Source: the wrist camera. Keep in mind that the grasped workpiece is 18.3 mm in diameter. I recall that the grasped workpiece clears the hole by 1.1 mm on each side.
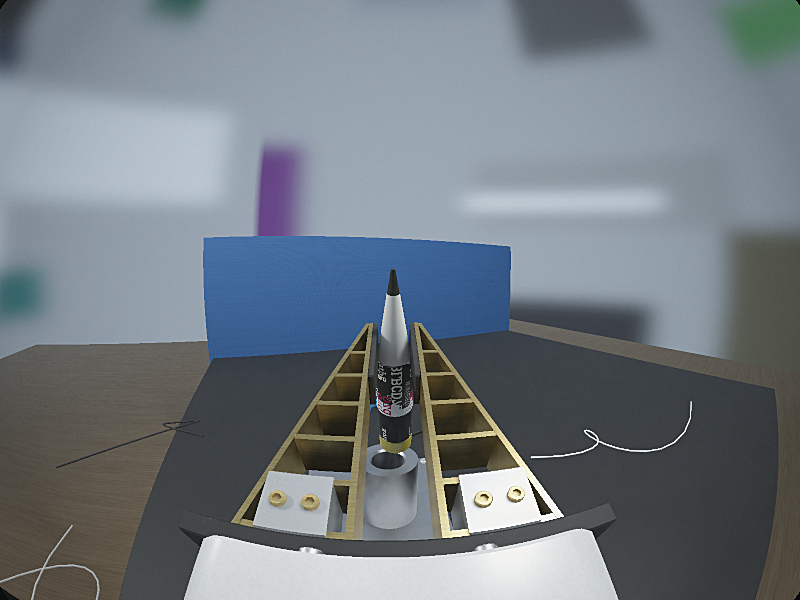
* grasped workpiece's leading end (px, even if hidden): [395, 442]
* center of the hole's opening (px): [387, 458]
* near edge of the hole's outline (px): [387, 468]
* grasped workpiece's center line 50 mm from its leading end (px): [394, 378]
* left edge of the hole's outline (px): [371, 458]
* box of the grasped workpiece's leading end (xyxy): [381, 432, 409, 452]
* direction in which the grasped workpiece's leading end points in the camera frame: [0.00, 0.91, 0.41]
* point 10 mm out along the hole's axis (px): [387, 445]
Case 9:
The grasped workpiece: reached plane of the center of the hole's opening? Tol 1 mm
no
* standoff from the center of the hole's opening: 12.9 mm
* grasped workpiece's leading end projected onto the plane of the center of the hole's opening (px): [395, 459]
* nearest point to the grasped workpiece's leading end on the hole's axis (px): [387, 441]
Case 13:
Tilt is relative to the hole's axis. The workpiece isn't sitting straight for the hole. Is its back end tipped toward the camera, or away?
Toward
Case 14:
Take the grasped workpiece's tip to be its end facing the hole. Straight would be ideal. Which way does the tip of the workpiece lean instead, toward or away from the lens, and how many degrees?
Away from the lens, 19°
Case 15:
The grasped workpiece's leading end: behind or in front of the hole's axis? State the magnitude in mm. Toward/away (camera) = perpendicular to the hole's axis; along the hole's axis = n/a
in front, 1.0 mm
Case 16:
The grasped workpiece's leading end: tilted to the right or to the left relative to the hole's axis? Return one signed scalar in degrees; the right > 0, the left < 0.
1
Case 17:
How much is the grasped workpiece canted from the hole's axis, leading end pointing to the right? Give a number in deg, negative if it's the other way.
1
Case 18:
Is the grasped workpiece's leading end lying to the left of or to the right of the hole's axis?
right
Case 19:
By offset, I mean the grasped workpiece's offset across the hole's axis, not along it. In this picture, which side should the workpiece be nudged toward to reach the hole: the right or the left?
It should be nudged toward the left.
